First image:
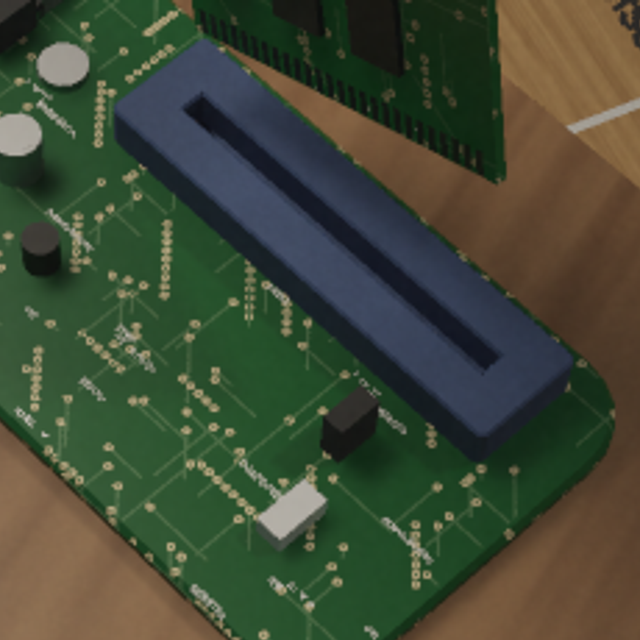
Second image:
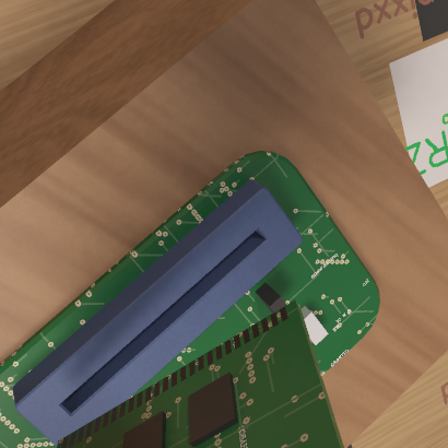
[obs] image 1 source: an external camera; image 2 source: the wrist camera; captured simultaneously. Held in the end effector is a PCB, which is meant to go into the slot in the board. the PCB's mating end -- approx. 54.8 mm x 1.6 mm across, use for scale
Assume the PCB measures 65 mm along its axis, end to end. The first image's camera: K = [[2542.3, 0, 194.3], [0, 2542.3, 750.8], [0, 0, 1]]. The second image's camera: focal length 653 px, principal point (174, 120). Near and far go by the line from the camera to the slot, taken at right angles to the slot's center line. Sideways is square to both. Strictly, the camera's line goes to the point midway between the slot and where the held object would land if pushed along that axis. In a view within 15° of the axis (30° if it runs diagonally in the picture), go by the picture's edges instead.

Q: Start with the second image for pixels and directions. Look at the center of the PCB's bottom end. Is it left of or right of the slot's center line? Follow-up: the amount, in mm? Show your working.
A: Leading end at (174, 375), slot at (167, 319)
Gap along the axis ≈ 20.4 mm
Pushed straight in, it lands at (144, 323)
Its miss has a component of 21.2 px left
Scale that way ≈ 4.65 px/mm
Offset = 21.2 / 4.65 = 4.6 mm
Final answer: Left, 4.6 mm
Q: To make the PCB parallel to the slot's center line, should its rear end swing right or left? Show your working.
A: Leading end at (174, 375)
10 mm back along its center line: (174, 414)
If it were straight, that would be at (192, 407)
The difference has a component of 19.7 px left
At about 5.89 px/mm, that's 19.7 / 5.89 = 3.3 mm
Its rear end leans asin(3.3 / 10) = 19° that way, so its leading end points right
Final answer: Right
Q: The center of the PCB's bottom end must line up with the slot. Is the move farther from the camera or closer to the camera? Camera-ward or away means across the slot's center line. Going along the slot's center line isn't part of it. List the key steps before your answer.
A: The second image: leading end at (174, 375), slot at (167, 319)
The first image: leading end at (344, 102), slot at (338, 229)
Let g be the gap along the axis, d the offset away from the second image's camera, and s the offset to the right in the second image
s ≈ -4.6 mm
In the second image it looks 9.0 mm out along the axis: 0.55 g + 0.83 d + 0.02 s = 9.0
In the first image it looks 15.8 mm out along the axis: 0.57 g - 0.54 d - 0.62 s = 15.8
Solving: g = 20.3 mm, d = -2.5 mm
Final answer: Farther
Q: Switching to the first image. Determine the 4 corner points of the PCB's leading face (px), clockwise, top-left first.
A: (199, 32), (208, 27), (502, 177), (493, 184)
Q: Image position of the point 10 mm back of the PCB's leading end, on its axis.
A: (336, 34)
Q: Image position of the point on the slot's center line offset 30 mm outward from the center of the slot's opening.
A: (354, 87)
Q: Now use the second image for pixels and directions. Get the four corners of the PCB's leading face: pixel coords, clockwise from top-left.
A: (61, 438), (291, 301), (296, 307), (66, 443)
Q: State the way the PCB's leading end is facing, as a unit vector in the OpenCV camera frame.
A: [0.00, -0.31, 0.95]
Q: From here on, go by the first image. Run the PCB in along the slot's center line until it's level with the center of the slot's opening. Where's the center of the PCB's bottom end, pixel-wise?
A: (334, 197)
